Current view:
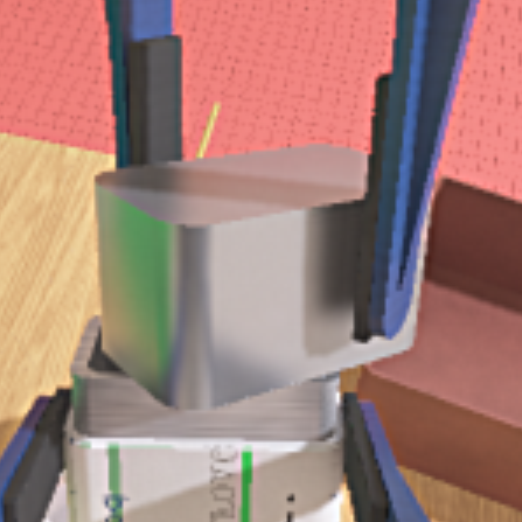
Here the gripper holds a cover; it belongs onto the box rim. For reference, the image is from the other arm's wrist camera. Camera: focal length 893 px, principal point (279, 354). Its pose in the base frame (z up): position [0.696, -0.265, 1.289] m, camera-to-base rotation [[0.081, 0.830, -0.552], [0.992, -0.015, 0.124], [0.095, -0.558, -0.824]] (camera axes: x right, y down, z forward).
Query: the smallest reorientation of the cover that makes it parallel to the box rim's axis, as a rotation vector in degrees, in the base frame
[0, 0, 0]
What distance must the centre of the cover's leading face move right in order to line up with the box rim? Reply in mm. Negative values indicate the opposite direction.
-9
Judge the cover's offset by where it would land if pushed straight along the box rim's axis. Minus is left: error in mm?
9 mm
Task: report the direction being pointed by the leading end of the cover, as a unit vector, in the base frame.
[0.49, 0.00, -0.87]
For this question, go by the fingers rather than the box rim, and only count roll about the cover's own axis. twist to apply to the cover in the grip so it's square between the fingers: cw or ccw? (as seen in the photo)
ccw
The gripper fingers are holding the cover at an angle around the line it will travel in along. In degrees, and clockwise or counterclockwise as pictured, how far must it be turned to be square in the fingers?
25.9 degrees, counterclockwise
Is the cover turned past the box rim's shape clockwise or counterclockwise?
counterclockwise
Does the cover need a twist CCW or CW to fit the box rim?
It needs a 33.1° twist CW.
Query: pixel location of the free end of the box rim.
(208, 346)
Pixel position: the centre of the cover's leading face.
(261, 342)
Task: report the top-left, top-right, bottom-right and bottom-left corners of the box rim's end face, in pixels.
(90, 313), (329, 319), (341, 383), (66, 376)
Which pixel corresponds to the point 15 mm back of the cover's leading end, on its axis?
(265, 257)
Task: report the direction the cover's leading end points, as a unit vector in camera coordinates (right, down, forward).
[-0.04, 0.89, 0.45]
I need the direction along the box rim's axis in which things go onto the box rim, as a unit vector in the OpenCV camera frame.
[-0.04, 0.89, 0.45]
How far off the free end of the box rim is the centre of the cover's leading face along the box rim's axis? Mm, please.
1 mm
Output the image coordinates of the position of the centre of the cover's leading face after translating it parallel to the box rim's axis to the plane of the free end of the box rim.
(261, 348)
